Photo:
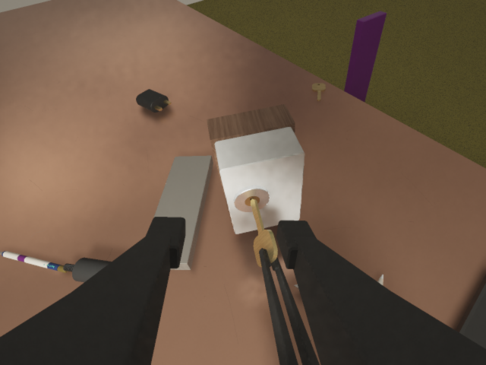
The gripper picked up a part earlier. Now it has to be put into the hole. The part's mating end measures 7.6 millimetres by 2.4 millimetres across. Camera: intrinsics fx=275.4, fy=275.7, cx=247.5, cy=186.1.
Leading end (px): x=252, y=199
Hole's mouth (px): x=252, y=201
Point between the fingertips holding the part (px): x=267, y=251
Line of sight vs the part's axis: 58 deg
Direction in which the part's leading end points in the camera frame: [-0.20, -0.79, 0.57]
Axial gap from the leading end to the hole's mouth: 1.8 mm
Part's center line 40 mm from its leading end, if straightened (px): x=263, y=239
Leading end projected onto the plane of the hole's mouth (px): x=252, y=198

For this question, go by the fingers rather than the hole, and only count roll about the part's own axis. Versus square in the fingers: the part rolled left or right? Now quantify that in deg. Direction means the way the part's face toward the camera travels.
Unclear from this view: probably between 40 deg left and 3 deg right. I'd look again from closer, or from another side.

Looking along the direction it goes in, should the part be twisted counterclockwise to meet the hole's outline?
Yes.

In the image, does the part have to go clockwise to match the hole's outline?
No.

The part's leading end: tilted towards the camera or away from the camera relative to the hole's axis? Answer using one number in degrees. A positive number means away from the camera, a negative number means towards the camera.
-6

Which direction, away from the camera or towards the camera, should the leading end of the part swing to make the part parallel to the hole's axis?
Away

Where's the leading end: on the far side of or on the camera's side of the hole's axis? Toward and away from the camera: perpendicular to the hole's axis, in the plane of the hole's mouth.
Camera's side
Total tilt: 6 deg
